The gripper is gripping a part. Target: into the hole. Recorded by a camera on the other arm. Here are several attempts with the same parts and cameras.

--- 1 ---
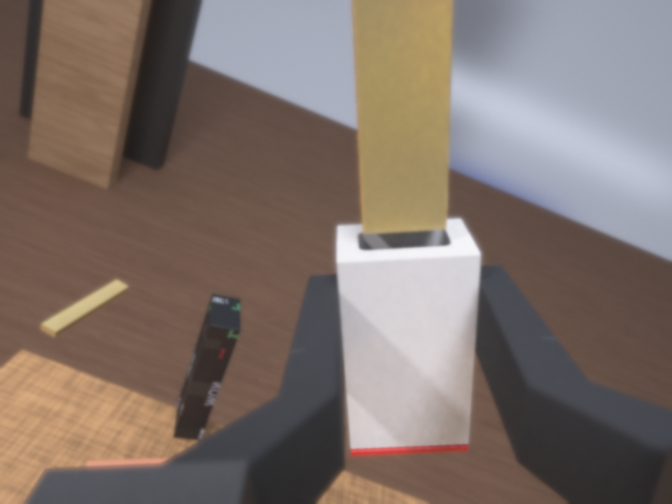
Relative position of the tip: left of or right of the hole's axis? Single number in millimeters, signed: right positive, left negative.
0.0

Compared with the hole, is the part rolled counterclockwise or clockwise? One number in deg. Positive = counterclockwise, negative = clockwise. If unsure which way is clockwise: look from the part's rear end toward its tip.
0.0

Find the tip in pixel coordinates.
[403, 224]

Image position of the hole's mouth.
[403, 238]

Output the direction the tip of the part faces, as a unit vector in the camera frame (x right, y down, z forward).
[0.07, 0.90, 0.44]

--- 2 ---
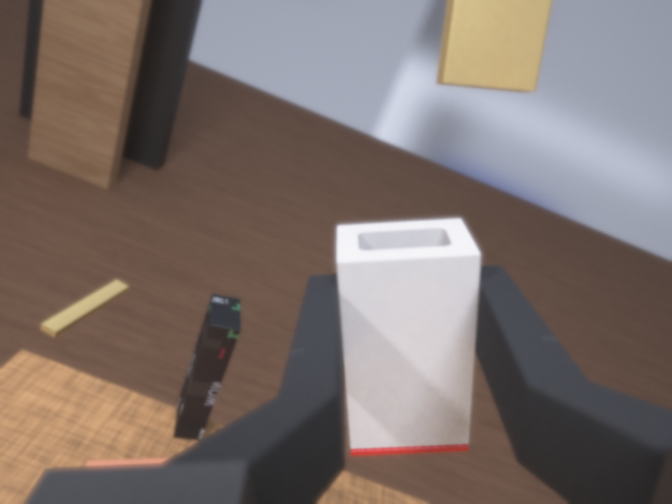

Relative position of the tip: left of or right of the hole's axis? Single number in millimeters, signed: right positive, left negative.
10.5

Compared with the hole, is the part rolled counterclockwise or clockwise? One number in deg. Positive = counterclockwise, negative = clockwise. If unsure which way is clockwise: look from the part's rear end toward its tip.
0.1

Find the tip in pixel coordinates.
[484, 87]

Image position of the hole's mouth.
[403, 238]

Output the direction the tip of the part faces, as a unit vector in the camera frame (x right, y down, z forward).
[-0.09, 0.96, 0.27]

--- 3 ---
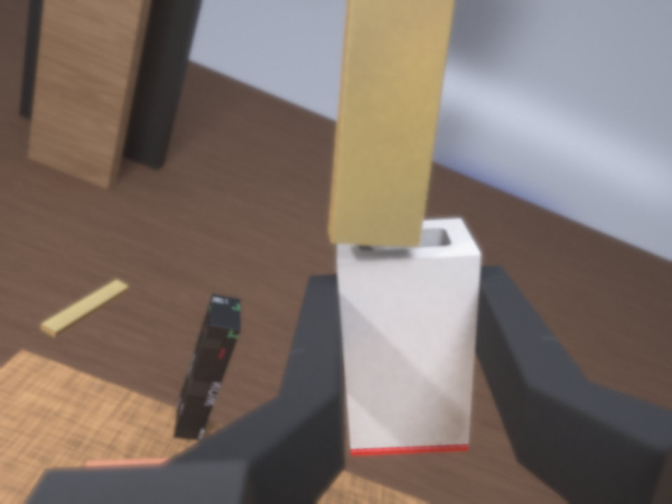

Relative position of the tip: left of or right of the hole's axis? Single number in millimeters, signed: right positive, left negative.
-4.2

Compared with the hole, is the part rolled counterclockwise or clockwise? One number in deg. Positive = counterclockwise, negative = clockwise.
5.3

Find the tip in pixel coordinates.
[373, 239]

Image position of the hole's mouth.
[403, 238]

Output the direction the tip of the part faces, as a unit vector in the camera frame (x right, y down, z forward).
[-0.08, 0.93, 0.35]

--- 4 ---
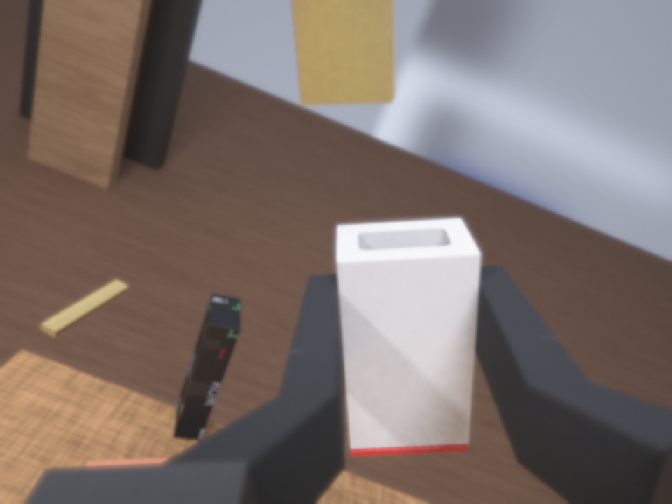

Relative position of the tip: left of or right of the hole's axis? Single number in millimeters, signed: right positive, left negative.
-6.9

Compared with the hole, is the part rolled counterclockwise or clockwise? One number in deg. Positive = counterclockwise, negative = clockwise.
-11.9

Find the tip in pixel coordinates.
[348, 100]

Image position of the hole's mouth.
[403, 238]

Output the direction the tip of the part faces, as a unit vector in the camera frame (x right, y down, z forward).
[0.07, 0.88, 0.46]

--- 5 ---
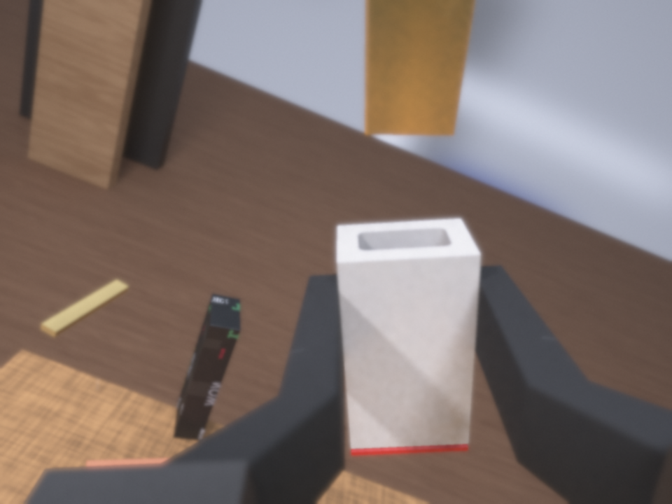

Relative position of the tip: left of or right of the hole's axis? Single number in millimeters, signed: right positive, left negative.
0.9

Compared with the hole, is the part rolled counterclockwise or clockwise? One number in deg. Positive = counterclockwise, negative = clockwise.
-4.7

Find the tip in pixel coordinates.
[408, 124]

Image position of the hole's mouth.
[403, 238]

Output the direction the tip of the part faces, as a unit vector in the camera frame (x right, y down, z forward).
[0.04, 0.67, 0.74]

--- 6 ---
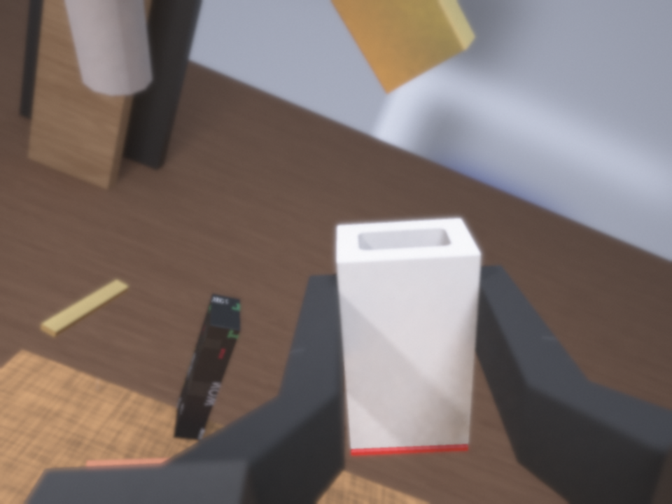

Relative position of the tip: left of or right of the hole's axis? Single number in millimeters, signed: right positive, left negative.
3.5

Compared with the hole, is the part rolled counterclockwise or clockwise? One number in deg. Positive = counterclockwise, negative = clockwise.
-27.4

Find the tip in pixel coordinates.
[429, 66]

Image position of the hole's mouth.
[403, 238]

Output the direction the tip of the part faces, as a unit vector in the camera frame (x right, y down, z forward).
[0.55, 0.77, 0.32]

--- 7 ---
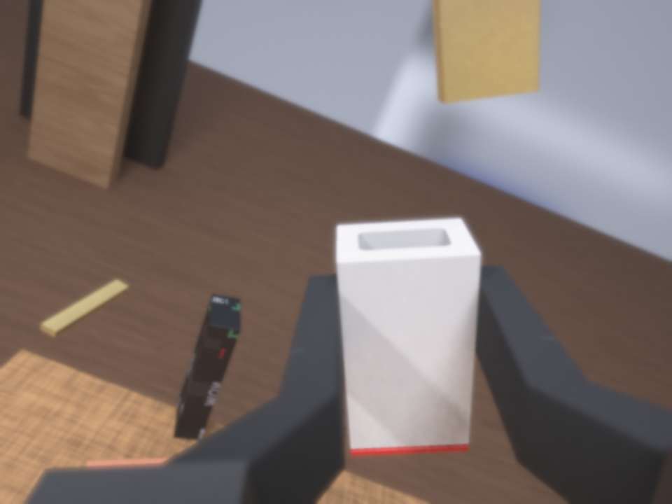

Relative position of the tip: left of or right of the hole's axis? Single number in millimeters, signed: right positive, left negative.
10.7

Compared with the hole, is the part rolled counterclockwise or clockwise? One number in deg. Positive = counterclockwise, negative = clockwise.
-0.3

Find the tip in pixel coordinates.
[486, 95]

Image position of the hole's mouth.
[403, 238]

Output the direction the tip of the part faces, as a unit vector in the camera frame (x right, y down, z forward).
[0.13, 0.92, 0.37]
